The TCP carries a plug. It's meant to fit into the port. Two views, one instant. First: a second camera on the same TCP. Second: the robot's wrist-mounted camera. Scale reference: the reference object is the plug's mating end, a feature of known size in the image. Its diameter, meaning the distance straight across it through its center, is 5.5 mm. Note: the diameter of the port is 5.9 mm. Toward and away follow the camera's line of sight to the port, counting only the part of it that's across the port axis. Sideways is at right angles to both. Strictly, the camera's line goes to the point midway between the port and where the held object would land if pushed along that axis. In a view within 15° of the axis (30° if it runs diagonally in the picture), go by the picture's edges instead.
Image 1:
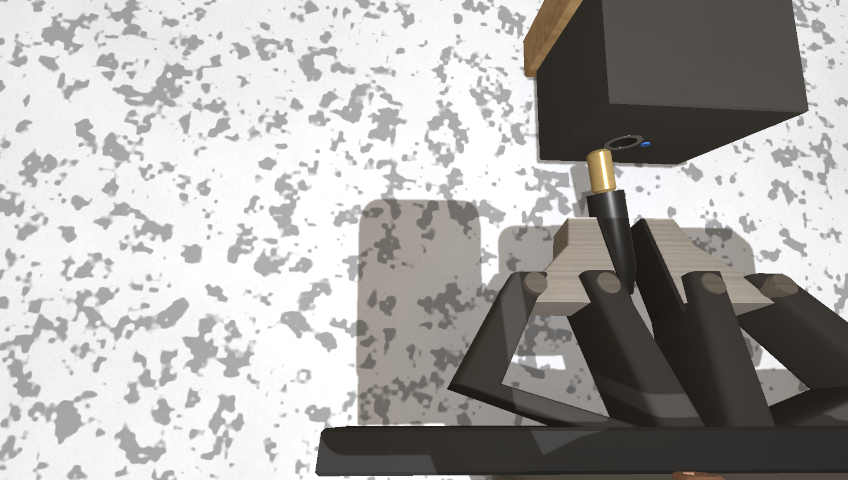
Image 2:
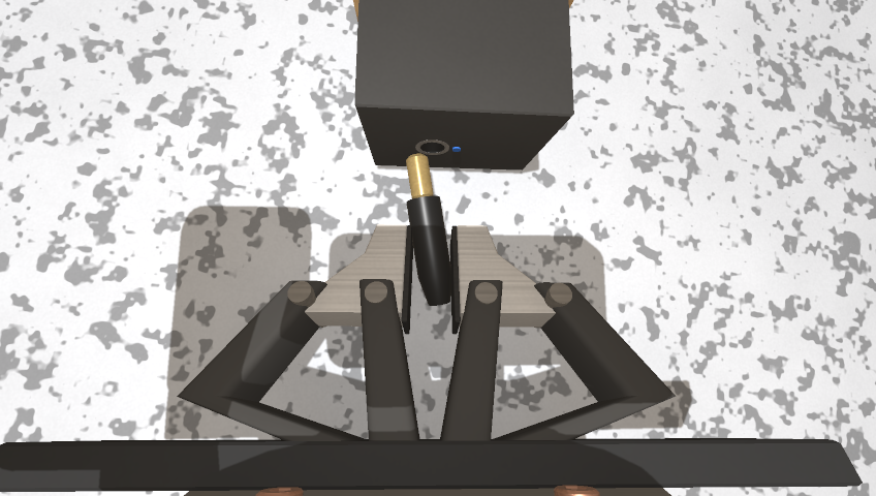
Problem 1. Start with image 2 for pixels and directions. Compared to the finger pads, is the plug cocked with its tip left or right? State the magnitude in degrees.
9.4° left

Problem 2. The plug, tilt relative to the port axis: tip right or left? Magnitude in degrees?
9.6° left

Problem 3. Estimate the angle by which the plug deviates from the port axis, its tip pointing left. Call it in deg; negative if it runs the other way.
+9.6

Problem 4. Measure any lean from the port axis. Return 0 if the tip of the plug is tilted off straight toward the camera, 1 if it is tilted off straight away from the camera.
0

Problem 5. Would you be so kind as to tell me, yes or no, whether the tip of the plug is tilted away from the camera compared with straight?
No

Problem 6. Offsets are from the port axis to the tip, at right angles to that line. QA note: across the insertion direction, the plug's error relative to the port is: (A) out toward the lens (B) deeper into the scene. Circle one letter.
B
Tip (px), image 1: [597, 151]
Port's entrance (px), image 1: [622, 142]
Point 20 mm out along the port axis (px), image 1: [629, 223]
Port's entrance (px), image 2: [432, 147]
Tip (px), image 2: [416, 156]
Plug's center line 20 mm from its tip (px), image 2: [428, 235]
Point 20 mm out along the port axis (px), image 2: [431, 230]
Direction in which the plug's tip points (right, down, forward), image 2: [-0.15, -0.99, 0.01]
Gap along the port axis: 0.0005 m
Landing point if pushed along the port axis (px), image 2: [416, 154]
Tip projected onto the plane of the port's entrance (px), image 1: [597, 149]

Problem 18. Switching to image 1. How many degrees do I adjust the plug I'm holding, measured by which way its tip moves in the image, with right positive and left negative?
4.3°

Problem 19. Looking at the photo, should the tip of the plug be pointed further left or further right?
It should be pointed further right.
